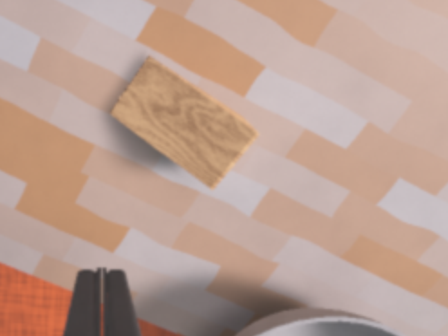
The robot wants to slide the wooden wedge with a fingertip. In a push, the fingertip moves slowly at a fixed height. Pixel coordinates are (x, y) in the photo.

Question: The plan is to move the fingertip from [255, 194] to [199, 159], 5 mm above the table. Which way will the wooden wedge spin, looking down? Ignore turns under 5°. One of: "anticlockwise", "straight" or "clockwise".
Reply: clockwise
